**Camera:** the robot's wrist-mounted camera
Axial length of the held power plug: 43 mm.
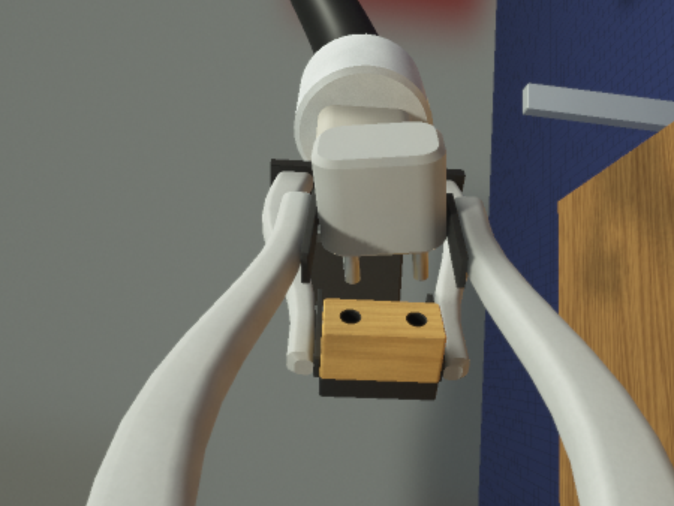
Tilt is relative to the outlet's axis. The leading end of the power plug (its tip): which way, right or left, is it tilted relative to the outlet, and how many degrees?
Right, 9°
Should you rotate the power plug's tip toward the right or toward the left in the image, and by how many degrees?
Toward the left, 9°
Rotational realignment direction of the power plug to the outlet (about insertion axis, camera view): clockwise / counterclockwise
counterclockwise
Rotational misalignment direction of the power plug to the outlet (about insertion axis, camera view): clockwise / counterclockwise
clockwise
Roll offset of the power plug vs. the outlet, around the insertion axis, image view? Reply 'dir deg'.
cw 3
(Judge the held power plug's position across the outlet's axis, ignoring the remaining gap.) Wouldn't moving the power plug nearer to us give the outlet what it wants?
Yes
